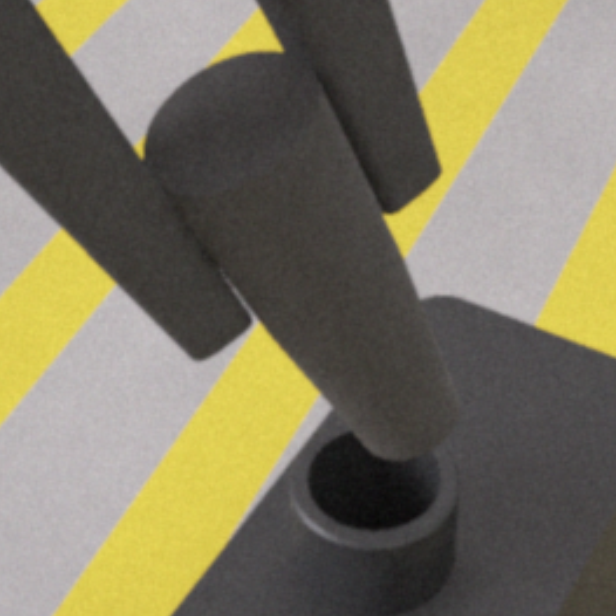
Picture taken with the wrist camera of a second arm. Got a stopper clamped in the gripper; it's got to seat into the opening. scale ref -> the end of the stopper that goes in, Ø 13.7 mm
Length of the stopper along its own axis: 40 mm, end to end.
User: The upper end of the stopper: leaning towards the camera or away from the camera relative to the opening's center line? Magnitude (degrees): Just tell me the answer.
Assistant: Towards, 7 degrees

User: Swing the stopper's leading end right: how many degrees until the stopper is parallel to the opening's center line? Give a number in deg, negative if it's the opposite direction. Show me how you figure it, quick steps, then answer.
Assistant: Leading end at (409, 415)
30 mm back along its center line: (286, 213)
If it were straight, that would be at (412, 168)
The difference has a component of 126.2 px left
At about 12.31 px/mm, that's 126.2 / 12.31 = 10.3 mm
Its upper end leans asin(10.3 / 30) = 20° that way, so its leading end points right
Final answer: -20

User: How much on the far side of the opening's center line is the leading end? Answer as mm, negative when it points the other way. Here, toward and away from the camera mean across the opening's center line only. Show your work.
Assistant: Leading end at (409, 415), opening at (374, 477)
Gap along the axis ≈ 12.7 mm
Pushed straight in, it lands at (407, 494)
Its miss has a component of 16.5 px towards the camera
Scale that way ≈ 7.24 px/mm
Offset = 16.5 / 7.24 = 2.3 mm
Final answer: -2.3
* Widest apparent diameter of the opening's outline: 133 px
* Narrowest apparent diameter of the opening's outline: 103 px
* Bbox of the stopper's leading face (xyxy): [359, 371, 459, 460]
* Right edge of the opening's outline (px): (441, 477)
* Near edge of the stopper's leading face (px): (411, 458)
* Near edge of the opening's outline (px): (373, 531)
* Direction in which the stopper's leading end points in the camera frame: [0.31, 0.49, 0.81]
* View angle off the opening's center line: 39 degrees
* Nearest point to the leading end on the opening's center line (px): (373, 398)
